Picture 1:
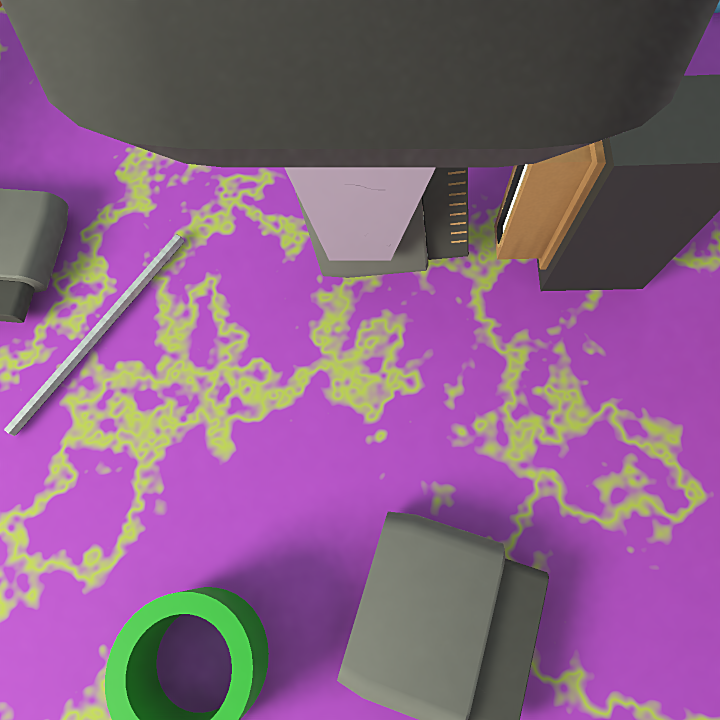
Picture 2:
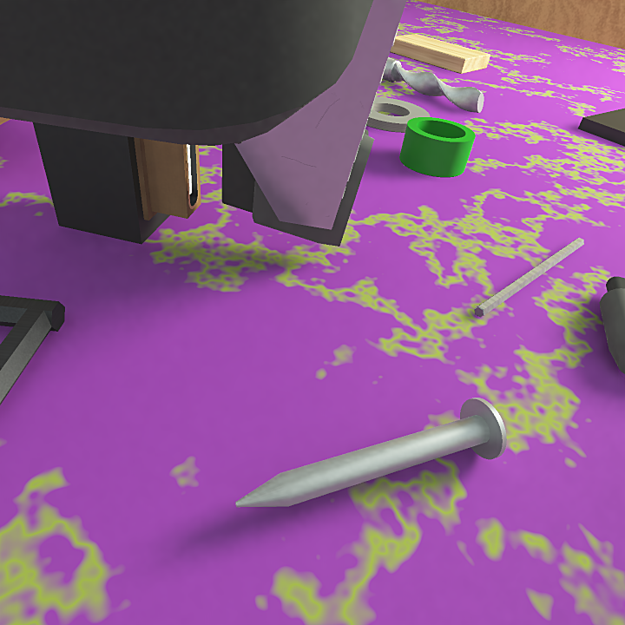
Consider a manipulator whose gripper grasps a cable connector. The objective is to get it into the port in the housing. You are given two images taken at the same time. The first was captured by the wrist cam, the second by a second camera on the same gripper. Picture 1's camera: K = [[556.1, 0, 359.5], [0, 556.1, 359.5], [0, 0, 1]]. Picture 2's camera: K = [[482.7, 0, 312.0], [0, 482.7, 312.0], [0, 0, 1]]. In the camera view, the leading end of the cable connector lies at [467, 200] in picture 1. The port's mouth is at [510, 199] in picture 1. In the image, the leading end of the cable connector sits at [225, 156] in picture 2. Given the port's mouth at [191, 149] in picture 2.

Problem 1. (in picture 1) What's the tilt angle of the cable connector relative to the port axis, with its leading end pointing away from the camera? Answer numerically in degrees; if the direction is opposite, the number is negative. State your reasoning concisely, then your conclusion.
If it were straight, the cable connector would be seen about 82° from end-on
It's seen about 87° from end-on
Its tail end leans 87 - 82 = 5° farther from the camera, so its leading end points closer to the camera
So: -5
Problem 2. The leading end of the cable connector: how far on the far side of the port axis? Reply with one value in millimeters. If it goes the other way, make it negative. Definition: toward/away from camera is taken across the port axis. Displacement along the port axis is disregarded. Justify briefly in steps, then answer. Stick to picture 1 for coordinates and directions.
Picture 1: leading end at [467, 200], port at [510, 199]
Picture 2: leading end at [225, 156], port at [191, 149]
Let g be the gap along the axis, d the offset away from picture 1's camera, and s the offset downward in picture 1
s ≈ 0.0 mm
In picture 1 it looks 9.2 mm out along the axis: 0.98 g + 0.21 d = 9.2
In picture 2 it looks 0.1 mm across the axis (down is positive): 0.98 d + 0.18 s = 0.1
Solving: g = 9.4 mm, d = 0.1 mm
So: 0.1
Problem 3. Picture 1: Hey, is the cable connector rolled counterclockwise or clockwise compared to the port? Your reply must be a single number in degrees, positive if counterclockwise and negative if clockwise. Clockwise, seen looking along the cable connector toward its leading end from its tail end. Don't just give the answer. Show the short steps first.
Across its leading end, its midline runs from [466, 136] to [468, 252]
Matched to the port, that would run from [468, 153] to [466, 237]
So it's rolled about 16° counterclockwise
So: 16
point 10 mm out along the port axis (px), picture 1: [464, 200]
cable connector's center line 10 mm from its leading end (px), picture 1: [422, 205]
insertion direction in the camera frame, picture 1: [1.00, -0.02, -0.05]
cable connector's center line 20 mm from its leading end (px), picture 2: [297, 179]
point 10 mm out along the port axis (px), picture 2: [227, 156]
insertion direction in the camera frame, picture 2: [-0.97, -0.22, 0.10]
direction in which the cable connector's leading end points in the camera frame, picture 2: [-0.95, -0.31, 0.01]
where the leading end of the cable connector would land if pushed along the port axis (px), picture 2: [191, 149]
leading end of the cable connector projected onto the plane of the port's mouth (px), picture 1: [510, 199]
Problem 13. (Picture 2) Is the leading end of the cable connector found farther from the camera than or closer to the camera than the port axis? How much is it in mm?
0.0 mm
